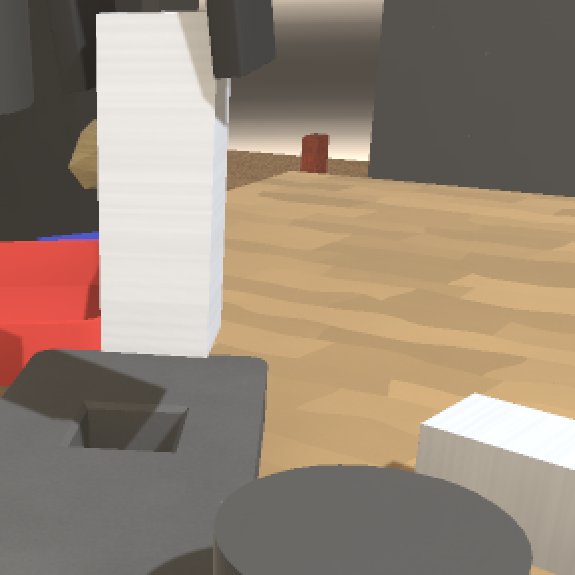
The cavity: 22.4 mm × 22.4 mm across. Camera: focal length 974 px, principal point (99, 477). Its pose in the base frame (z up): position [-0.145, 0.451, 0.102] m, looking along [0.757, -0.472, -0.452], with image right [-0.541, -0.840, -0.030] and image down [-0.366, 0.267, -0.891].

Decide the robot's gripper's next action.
Twist the held workpiece 2° counterclockwise, as seen from its top. Move the held workpiece 8 mm left and 1 mm to the near side. Then guide it straight in.
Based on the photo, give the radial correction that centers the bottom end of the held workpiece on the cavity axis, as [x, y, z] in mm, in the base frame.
[3.5, 7.4, 0.0]
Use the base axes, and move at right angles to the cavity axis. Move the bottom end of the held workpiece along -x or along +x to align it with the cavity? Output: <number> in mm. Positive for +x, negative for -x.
4
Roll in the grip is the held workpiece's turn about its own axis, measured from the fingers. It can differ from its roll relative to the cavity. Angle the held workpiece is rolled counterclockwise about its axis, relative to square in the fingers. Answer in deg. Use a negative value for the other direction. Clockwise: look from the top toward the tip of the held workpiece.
17
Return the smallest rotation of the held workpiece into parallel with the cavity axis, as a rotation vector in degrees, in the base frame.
[-1, 0, 0]
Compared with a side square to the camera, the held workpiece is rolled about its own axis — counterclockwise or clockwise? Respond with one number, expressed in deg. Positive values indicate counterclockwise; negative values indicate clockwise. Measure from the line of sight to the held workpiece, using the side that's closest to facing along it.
-10
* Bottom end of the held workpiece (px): (163, 338)
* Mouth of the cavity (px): (126, 425)
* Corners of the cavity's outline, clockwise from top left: (87, 403), (183, 407), (170, 449), (66, 443)
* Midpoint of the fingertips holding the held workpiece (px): (166, 75)
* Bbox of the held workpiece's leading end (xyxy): [101, 321, 220, 358]
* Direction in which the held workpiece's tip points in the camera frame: [0.02, 0.90, 0.44]
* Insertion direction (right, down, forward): [0.03, 0.89, 0.45]
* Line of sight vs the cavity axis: 66°
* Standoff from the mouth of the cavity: 19 mm
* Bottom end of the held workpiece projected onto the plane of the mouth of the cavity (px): (163, 422)
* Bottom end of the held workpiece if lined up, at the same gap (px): (125, 341)
